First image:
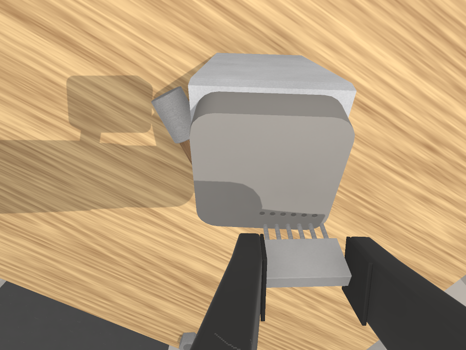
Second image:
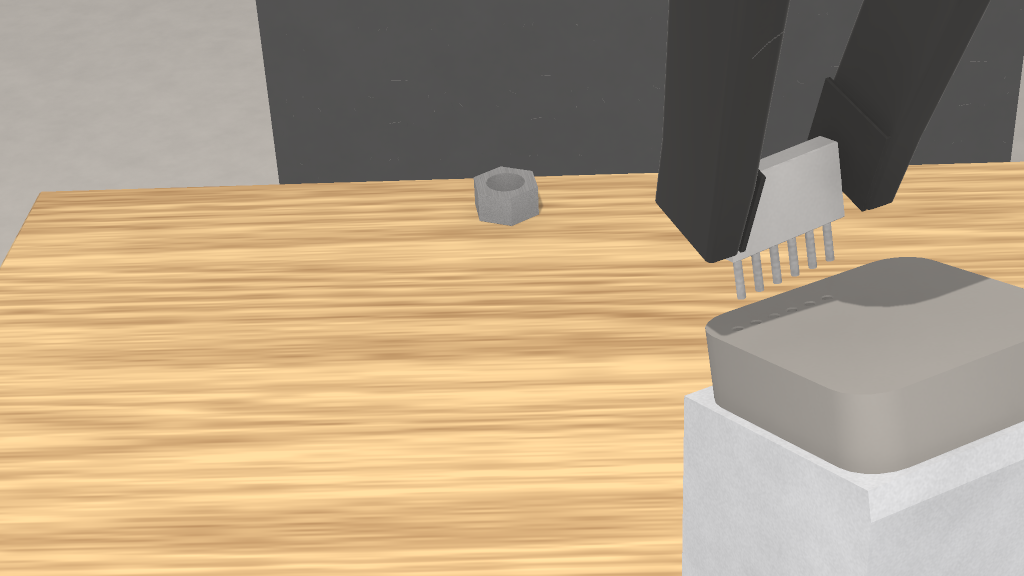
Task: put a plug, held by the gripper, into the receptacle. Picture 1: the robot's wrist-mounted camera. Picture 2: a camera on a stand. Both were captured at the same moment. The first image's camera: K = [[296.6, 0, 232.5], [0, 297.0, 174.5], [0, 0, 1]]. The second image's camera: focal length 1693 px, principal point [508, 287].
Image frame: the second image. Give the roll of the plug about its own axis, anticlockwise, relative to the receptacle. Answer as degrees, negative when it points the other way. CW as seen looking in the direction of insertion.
1
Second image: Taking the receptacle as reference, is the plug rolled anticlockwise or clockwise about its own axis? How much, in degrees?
1° anticlockwise
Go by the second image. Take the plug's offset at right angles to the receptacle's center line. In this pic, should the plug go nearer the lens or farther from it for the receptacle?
Farther
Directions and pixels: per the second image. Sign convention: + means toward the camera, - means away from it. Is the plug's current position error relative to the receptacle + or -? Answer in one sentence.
The error is +.
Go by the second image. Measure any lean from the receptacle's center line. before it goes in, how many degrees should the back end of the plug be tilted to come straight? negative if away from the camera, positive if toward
-6°
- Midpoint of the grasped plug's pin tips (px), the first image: [293, 225]
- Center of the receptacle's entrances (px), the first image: [288, 214]
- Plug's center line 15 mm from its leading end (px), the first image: [300, 251]
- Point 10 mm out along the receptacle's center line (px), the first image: [290, 231]
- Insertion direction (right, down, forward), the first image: [0.04, -0.65, 0.75]
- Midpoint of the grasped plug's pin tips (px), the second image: [786, 278]
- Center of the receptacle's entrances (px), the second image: [782, 312]
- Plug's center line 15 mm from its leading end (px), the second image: [779, 218]
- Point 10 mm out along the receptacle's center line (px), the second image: [778, 272]
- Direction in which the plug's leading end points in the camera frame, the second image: [0.17, 0.89, 0.42]
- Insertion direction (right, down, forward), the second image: [0.16, 0.93, 0.32]
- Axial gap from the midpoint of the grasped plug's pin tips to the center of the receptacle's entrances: 9.8 mm
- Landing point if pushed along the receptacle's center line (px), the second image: [790, 317]
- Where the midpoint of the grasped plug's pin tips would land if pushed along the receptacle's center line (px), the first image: [291, 209]
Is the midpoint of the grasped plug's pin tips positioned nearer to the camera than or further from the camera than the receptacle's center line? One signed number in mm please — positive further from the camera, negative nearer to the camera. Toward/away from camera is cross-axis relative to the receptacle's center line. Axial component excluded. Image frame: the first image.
-3.9
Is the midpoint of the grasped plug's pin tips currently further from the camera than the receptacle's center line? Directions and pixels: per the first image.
No
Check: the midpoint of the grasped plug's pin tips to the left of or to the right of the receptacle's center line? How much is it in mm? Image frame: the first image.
1.7 mm right
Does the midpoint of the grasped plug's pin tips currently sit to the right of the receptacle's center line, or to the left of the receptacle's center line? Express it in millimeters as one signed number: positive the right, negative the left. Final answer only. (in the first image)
1.7
